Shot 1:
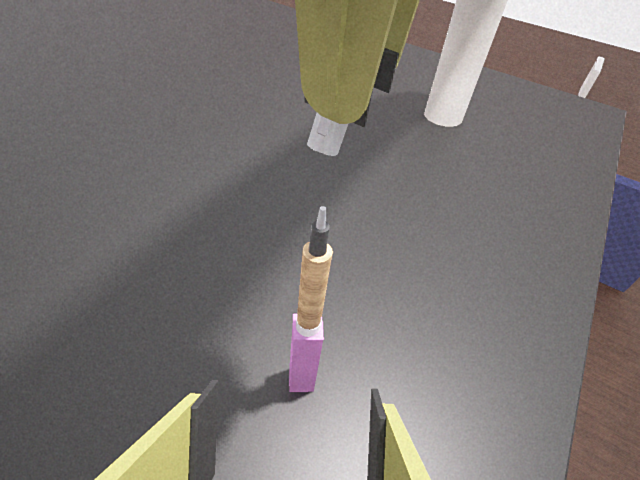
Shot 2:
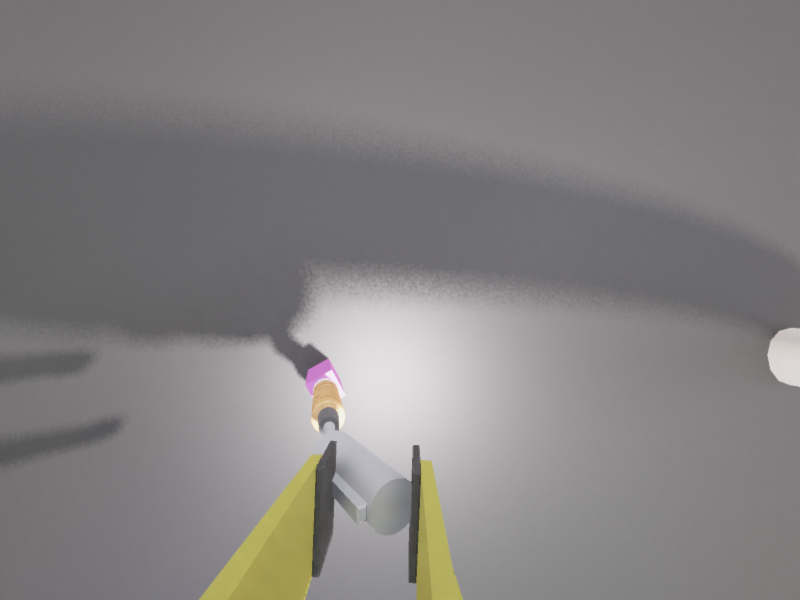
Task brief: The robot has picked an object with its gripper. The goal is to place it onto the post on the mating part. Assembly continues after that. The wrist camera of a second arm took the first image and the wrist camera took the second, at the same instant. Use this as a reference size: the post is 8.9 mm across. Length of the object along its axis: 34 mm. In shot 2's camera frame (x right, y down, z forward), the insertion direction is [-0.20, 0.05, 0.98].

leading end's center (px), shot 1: (322, 149)
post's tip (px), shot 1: (322, 208)
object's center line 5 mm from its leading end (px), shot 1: (326, 136)
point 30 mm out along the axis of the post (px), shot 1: (330, 148)
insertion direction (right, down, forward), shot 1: [-0.09, 0.69, 0.71]
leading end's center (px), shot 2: (333, 451)
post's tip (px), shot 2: (329, 435)
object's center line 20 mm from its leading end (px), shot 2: (364, 480)
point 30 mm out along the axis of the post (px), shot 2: (332, 465)
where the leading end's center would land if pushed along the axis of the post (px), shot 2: (330, 425)
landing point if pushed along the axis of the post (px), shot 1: (316, 205)

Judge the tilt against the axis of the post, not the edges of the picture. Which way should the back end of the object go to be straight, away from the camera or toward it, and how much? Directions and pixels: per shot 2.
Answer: Toward the camera, 7 degrees.

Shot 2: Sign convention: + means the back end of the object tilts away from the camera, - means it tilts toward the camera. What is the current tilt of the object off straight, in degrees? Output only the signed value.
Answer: +7

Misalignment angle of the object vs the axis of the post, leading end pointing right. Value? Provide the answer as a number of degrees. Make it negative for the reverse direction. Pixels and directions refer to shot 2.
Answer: -20

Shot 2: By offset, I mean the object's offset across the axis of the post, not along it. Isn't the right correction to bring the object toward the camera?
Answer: No

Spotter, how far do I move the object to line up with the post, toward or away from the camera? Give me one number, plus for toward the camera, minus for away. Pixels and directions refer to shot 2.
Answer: -3.3 mm

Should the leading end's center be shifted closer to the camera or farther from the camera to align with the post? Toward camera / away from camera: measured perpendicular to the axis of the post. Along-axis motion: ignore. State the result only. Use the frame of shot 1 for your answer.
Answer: closer
